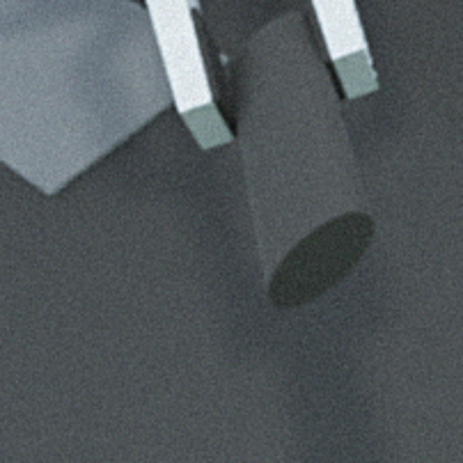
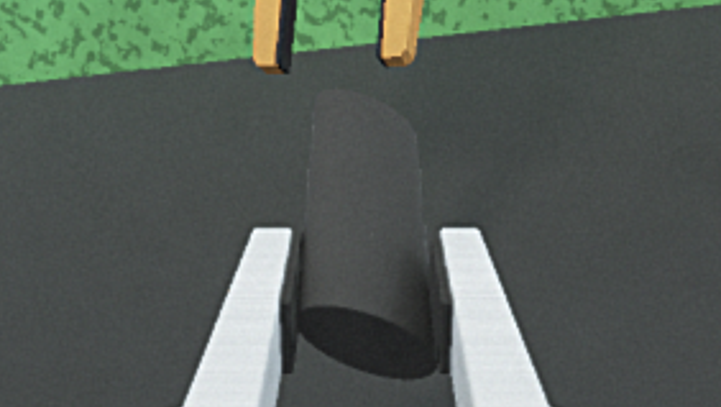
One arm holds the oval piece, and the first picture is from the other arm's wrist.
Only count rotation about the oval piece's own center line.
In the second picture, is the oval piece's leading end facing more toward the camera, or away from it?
away

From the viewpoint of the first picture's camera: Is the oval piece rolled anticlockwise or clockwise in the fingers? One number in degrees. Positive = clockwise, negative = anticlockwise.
-30
